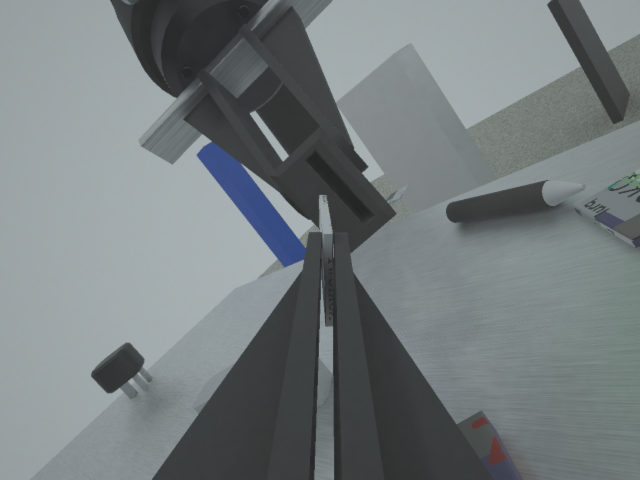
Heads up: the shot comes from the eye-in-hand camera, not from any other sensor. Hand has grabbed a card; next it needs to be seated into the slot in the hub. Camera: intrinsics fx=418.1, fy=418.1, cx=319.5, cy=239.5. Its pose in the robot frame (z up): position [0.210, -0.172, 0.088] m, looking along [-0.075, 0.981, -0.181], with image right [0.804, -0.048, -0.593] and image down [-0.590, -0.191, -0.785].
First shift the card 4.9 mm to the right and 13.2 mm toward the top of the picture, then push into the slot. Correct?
No. Tilt the card's back end 3° to the left and 6° toward the top of the picture, pivoting on its leading end. Turn it 41° anticlockwise, as seen from its back end. Then make that move, and push it straight in.
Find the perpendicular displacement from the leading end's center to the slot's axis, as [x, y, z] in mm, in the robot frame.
[11.7, -1.3, 7.7]
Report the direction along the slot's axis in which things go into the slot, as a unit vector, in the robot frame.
[0.10, 0.99, 0.02]
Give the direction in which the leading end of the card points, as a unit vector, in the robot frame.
[0.12, 0.98, 0.14]
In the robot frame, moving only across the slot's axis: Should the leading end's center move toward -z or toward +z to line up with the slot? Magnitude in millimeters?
+z, 7.7 mm
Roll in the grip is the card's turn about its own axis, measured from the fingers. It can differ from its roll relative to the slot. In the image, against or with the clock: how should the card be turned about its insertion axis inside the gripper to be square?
with the clock
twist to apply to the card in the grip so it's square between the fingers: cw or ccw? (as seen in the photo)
cw
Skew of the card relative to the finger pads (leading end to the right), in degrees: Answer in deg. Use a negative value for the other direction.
-3
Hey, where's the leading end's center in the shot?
(323, 233)
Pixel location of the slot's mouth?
(340, 188)
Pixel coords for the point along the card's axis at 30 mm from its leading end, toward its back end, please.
(328, 278)
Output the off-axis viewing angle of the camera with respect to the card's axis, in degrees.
21°
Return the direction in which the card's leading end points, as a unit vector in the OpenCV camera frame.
[-0.03, -0.36, 0.93]
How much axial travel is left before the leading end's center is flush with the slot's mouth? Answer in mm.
Hard to tell from nearly end-on: about 0 to 4 mm. A look from the side would help.
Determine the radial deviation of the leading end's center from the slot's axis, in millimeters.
14.1 mm
